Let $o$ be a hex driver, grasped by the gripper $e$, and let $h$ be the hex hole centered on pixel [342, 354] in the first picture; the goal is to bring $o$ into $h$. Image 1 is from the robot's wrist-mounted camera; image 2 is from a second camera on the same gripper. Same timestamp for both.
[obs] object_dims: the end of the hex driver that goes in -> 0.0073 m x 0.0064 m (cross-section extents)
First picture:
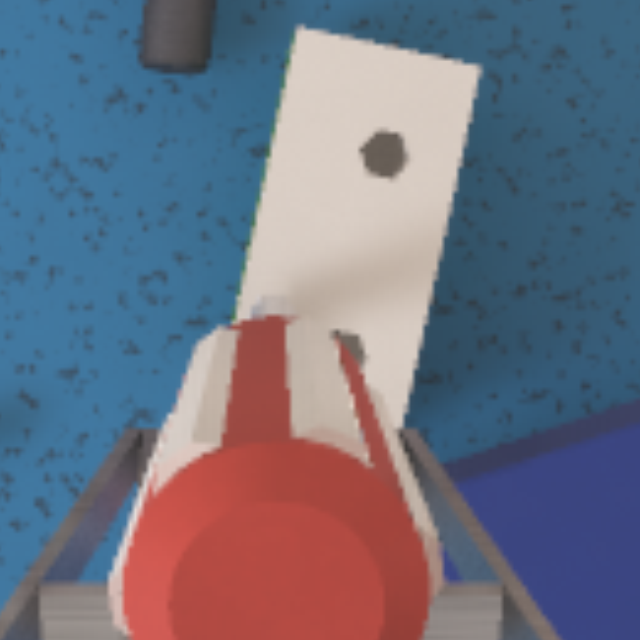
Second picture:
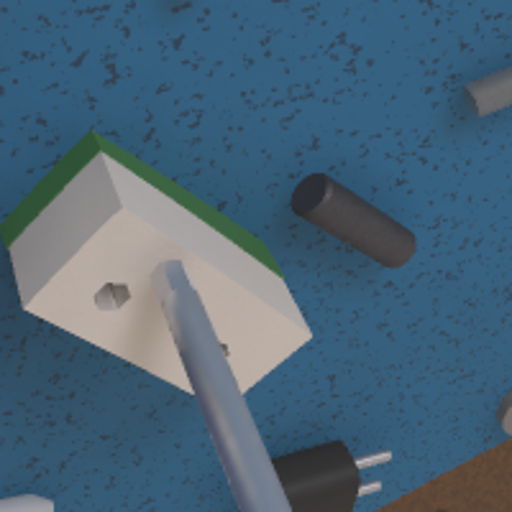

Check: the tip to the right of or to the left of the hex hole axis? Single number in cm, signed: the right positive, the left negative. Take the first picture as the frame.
-1.0
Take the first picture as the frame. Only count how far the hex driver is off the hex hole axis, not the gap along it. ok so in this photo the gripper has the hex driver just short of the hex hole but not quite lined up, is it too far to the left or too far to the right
too far to the left
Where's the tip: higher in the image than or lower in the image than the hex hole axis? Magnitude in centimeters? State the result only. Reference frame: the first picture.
0.6 cm higher
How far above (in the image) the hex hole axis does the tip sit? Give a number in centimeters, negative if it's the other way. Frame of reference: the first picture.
0.6
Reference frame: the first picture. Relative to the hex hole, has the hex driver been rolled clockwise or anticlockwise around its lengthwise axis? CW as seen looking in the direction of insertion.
Anticlockwise
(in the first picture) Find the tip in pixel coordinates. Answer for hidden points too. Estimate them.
[273, 315]
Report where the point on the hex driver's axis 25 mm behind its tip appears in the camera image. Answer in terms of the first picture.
[273, 336]
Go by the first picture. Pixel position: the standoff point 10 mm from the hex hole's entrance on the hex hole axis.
[345, 363]
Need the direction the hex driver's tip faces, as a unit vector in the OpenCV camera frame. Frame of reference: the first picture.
[0.00, -0.06, 1.00]
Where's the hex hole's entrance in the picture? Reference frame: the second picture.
[112, 297]
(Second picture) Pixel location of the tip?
[168, 271]
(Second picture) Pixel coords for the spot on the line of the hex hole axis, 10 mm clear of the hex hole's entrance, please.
[123, 328]
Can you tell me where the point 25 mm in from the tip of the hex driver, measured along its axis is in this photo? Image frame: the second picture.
[201, 354]
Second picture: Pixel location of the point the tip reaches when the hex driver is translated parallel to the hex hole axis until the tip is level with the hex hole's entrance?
[166, 266]
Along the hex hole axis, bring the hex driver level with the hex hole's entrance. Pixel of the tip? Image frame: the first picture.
[273, 314]
